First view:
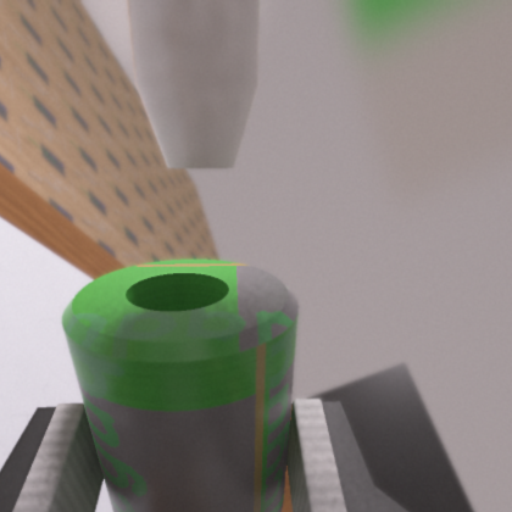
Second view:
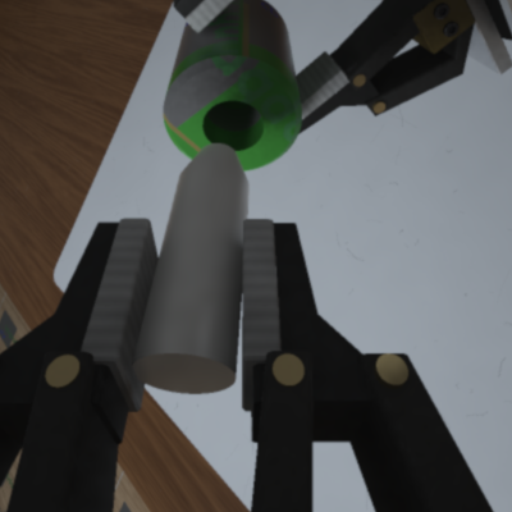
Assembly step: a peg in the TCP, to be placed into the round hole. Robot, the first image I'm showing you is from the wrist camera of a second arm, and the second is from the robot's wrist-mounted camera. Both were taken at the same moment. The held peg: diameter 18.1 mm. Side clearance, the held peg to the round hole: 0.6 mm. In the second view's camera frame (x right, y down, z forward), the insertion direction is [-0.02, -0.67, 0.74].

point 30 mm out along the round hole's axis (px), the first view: [160, 100]
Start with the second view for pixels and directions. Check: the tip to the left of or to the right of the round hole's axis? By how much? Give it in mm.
4 mm left
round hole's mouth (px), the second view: [233, 127]
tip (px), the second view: [218, 158]
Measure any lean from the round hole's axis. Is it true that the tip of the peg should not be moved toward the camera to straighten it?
Yes
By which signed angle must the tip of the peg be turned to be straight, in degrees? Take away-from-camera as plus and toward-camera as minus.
+3°
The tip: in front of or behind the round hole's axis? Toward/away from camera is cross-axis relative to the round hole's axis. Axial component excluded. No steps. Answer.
in front
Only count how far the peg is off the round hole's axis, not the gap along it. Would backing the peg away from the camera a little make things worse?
No
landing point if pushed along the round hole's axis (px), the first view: [207, 290]
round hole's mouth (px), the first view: [178, 290]
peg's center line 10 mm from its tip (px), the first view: [198, 93]
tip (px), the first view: [201, 167]
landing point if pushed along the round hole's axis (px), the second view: [221, 115]
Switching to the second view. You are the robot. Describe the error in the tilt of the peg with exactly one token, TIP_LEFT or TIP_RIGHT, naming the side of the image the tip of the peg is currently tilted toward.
TIP_RIGHT
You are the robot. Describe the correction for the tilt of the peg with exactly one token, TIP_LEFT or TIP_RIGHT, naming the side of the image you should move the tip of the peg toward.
TIP_LEFT
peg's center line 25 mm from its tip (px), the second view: [206, 231]
